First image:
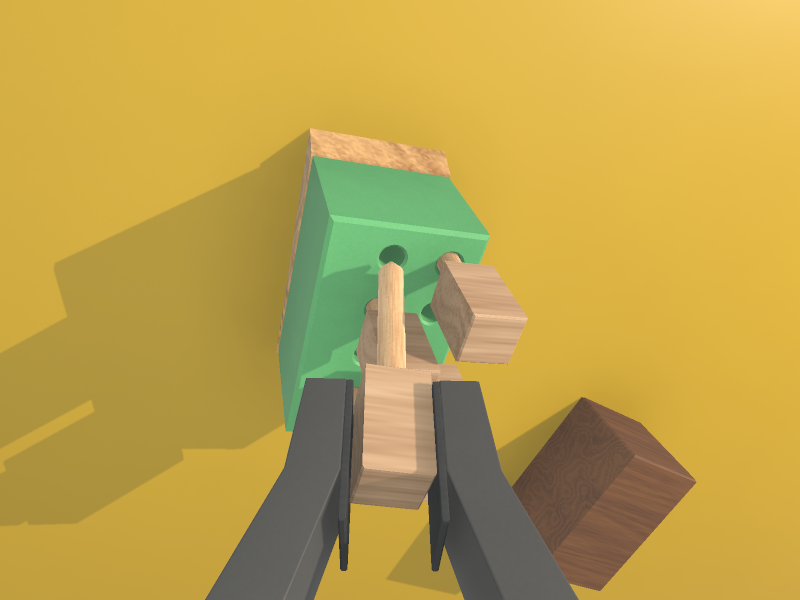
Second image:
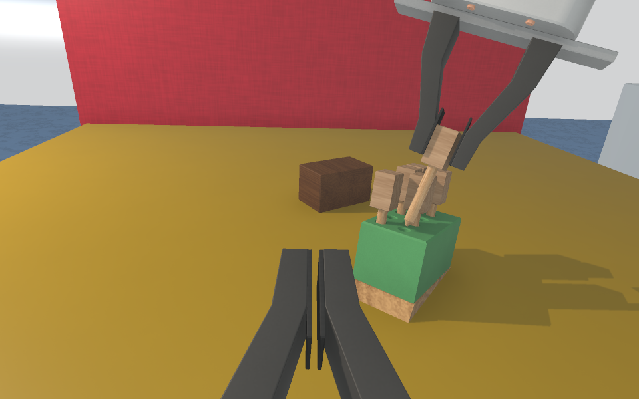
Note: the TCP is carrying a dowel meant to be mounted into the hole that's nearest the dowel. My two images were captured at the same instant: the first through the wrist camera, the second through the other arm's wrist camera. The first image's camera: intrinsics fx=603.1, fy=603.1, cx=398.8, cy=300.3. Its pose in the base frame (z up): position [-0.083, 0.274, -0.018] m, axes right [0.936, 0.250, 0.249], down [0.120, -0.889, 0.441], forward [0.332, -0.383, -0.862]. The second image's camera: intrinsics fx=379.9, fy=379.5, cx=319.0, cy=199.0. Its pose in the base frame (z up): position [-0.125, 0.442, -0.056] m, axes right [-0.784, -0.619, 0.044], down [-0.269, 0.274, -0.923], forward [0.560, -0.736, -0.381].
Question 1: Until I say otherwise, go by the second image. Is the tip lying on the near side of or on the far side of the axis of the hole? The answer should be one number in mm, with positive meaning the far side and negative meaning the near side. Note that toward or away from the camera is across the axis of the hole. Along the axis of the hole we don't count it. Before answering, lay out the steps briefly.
The second image: tip at [406, 225], hole at [404, 229]
The first image: tip at [391, 263], hole at [392, 258]
Let g be the gap along the axis, d the offset away from the second image's camera, and s the offset to the right in the second image
s ≈ 1.1 mm
In the second image it looks 2.8 mm out along the axis: 0.95 g + 0.31 d = 2.8
In the first image it looks 1.1 mm out along the axis: 0.54 g + 0.82 d - 0.2 s = 1.1
Solving: g = 3.1 mm, d = -0.4 mm
So: -0.4
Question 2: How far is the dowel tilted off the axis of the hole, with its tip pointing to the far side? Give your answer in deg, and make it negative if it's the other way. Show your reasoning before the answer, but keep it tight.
If it were straight, the dowel would be seen about 72° from end-on
It's seen about 80° from end-on
Its rear end leans 80 - 72 = 8° to the far side, so its tip points to the near side
So: -8
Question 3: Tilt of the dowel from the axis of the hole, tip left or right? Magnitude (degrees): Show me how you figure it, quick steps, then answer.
Tip at [406, 225]
50 mm back along its center line: [437, 158]
If it were straight, that would be at [420, 154]
The difference has a component of 17.0 px right
At about 1.57 px/mm, that's 17.0 / 1.57 = 10.8 mm
Its rear end leans asin(10.8 / 50) = 12° that way, so its tip points left
So: 12° left
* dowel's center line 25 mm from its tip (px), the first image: [391, 327]
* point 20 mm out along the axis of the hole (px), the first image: [408, 297]
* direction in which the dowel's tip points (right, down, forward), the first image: [-0.01, -0.69, 0.72]
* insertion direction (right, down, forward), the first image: [-0.22, -0.56, 0.80]
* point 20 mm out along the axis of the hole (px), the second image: [409, 202]
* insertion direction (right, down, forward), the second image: [-0.12, 0.95, 0.27]
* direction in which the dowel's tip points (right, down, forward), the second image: [-0.36, 0.91, 0.19]
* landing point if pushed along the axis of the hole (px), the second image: [405, 230]
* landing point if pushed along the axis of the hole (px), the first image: [388, 258]
